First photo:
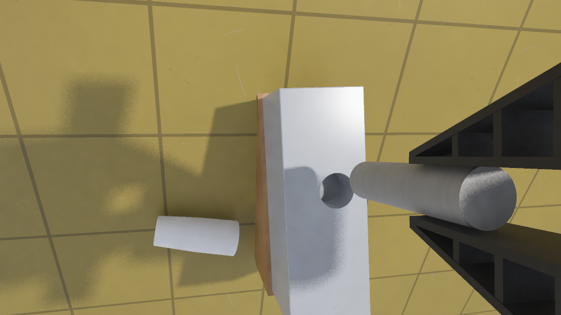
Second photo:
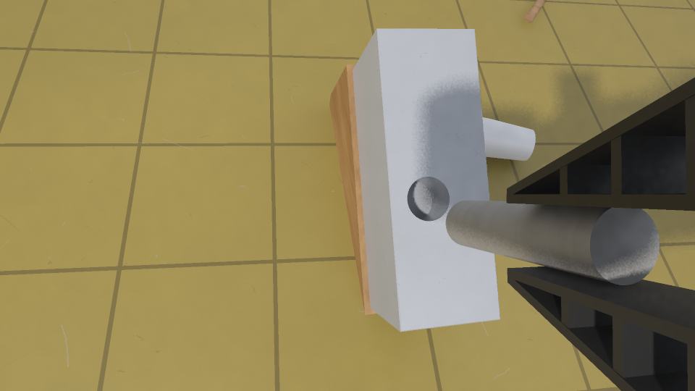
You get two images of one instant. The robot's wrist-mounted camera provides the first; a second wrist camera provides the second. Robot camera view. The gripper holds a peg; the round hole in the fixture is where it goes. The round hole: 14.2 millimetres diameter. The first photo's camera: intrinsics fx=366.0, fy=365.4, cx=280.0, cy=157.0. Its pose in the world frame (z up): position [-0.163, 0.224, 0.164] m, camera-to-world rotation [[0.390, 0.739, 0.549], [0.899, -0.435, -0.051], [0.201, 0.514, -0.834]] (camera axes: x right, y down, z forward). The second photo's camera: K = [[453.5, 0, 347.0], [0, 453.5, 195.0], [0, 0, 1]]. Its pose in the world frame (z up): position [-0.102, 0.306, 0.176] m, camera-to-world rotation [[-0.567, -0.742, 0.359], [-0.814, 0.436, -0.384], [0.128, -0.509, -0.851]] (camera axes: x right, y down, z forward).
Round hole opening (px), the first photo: (337, 190)
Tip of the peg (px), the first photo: (367, 180)
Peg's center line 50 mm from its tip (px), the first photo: (482, 197)
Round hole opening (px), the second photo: (428, 198)
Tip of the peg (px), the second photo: (467, 223)
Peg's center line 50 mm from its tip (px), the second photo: (617, 243)
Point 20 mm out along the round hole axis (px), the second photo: (454, 194)
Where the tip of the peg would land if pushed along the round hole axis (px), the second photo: (429, 223)
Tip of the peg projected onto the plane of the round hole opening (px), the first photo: (337, 171)
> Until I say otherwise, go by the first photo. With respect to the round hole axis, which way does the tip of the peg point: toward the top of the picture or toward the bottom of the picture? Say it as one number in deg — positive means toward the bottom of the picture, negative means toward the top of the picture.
3
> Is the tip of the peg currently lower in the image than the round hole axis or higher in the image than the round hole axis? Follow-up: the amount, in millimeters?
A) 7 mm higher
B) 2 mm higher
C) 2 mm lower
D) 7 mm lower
A
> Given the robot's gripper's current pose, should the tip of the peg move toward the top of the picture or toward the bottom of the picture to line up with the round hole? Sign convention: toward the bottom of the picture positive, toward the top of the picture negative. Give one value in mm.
7
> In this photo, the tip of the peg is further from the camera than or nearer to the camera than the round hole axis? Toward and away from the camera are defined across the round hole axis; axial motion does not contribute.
Nearer
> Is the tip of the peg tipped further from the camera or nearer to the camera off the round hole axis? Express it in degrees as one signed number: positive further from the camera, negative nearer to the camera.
2
